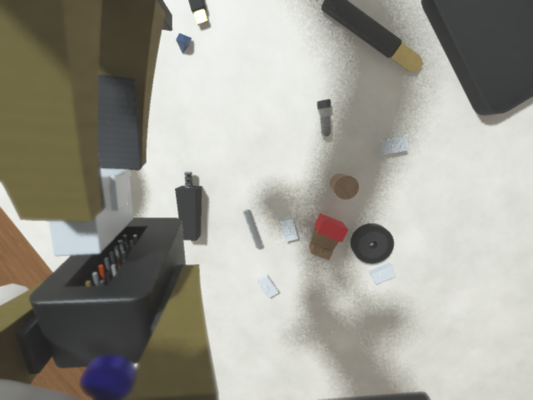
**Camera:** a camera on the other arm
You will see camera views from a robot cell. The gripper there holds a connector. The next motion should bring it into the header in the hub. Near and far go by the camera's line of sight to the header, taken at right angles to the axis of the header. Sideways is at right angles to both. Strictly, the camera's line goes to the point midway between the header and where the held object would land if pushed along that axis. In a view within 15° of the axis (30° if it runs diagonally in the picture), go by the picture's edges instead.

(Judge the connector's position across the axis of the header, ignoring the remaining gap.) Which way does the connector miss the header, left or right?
left

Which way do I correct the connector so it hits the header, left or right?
right

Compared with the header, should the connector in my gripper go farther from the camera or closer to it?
It should go closer to the camera.

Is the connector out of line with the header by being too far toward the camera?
No

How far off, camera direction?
2 mm too far from the camera.

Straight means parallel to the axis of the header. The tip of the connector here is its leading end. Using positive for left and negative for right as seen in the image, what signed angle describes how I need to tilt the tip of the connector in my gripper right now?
-5°

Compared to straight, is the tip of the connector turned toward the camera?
Yes

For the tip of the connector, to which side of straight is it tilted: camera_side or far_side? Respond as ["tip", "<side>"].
["tip", "camera_side"]
